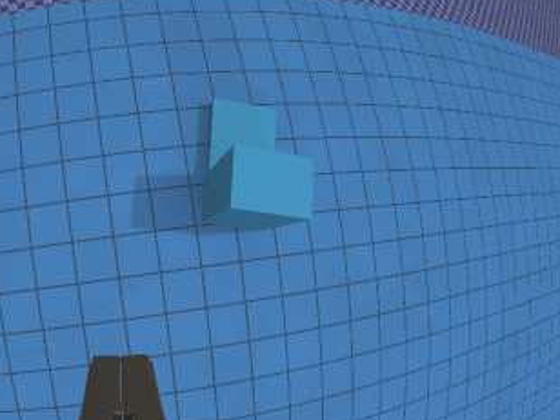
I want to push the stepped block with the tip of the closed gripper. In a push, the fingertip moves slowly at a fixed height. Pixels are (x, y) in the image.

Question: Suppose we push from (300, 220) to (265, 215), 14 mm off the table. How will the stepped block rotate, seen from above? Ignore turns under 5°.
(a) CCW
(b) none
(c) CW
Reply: c
